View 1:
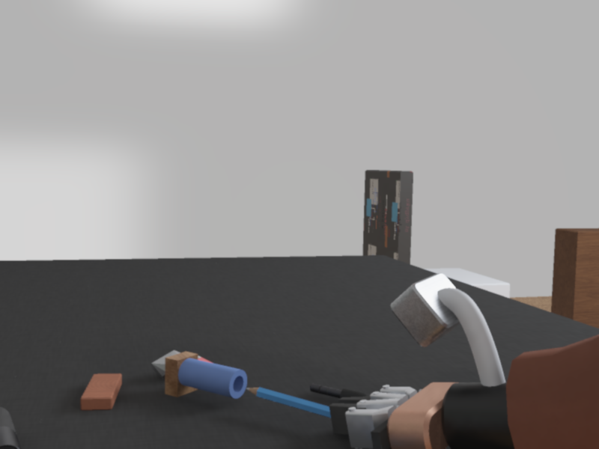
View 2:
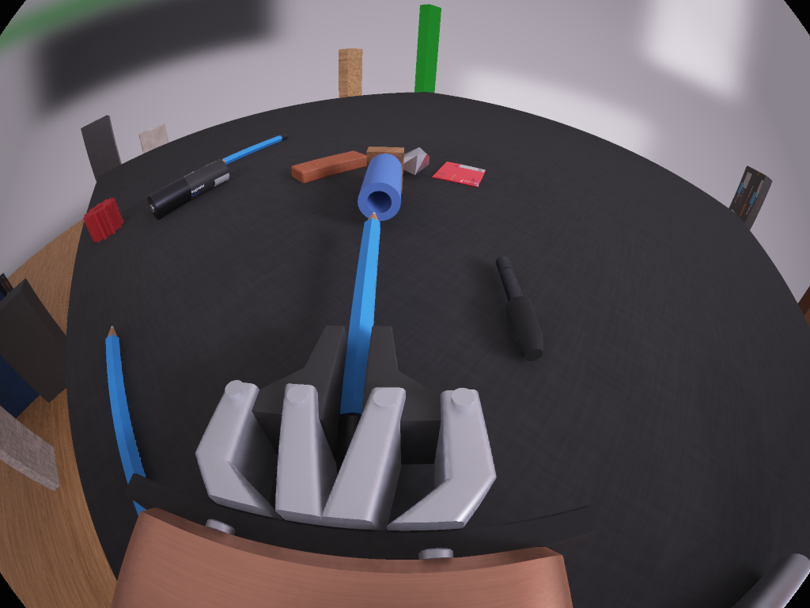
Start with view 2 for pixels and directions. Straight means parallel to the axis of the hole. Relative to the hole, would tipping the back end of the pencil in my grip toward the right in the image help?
No
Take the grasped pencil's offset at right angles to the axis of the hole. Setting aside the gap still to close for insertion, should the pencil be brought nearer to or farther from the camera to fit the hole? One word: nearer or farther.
nearer
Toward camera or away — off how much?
1 mm away from the camera.
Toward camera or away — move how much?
1 mm toward the camera.
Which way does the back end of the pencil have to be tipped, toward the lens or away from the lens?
Toward the lens
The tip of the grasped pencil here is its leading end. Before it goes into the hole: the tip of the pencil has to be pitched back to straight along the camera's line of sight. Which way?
Away from the lens
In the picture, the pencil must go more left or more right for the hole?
More right
